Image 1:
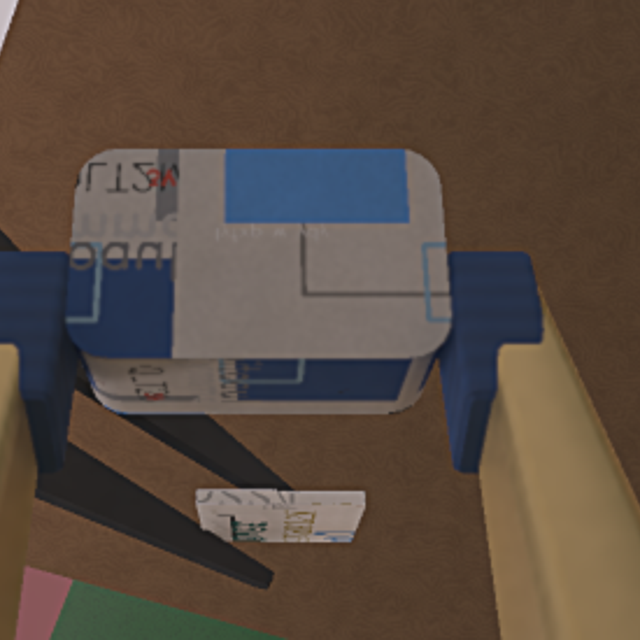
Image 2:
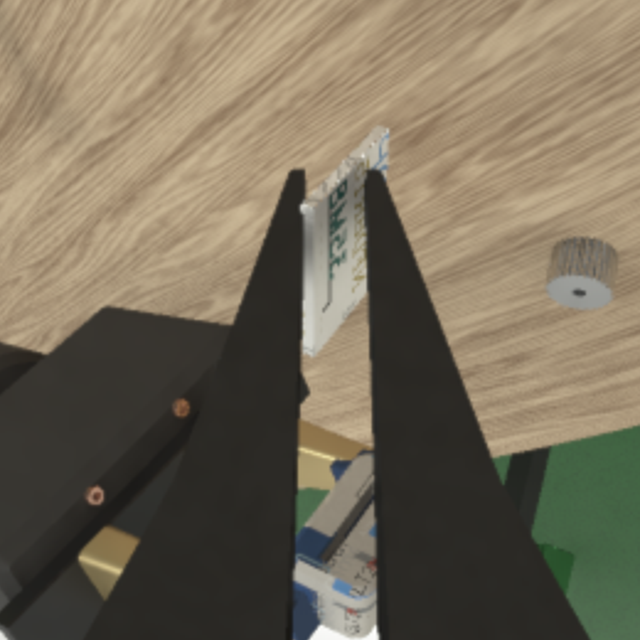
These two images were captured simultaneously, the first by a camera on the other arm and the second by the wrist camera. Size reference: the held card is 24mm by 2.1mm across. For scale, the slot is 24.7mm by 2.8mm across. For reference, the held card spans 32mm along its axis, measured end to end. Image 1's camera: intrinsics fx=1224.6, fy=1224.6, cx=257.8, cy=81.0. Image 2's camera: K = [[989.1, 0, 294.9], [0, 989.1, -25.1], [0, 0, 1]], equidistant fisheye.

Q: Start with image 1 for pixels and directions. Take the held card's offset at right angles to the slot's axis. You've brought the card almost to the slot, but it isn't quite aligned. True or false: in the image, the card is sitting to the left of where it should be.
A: False
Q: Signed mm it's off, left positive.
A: -4.3 mm
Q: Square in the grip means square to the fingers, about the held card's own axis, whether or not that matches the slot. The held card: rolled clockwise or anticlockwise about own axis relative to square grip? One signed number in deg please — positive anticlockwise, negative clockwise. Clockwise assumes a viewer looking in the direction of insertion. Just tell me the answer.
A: -30
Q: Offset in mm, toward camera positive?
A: 5.6 mm
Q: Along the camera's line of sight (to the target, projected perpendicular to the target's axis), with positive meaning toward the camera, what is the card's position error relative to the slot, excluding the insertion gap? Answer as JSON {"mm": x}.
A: {"mm": 5.6}
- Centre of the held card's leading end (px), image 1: (280, 497)
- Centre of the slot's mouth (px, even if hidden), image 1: (249, 340)
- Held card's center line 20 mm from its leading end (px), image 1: (278, 522)
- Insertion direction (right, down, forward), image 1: [0.00, -0.49, -0.87]
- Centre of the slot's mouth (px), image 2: (353, 517)
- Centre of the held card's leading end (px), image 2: (344, 312)
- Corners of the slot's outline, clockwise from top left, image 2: (377, 474), (388, 479), (328, 563), (316, 557)
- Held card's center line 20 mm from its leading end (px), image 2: (346, 224)
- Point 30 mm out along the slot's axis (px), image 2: (357, 430)
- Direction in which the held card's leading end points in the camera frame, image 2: [0.02, 0.90, 0.43]
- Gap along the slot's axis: 55.2 mm
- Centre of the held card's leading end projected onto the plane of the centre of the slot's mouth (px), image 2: (339, 492)
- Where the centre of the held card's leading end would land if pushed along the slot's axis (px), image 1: (289, 394)
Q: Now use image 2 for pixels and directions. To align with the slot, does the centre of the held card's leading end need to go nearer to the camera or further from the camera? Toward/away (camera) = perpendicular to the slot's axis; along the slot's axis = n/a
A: Nearer
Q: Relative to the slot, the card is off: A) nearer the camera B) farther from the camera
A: B
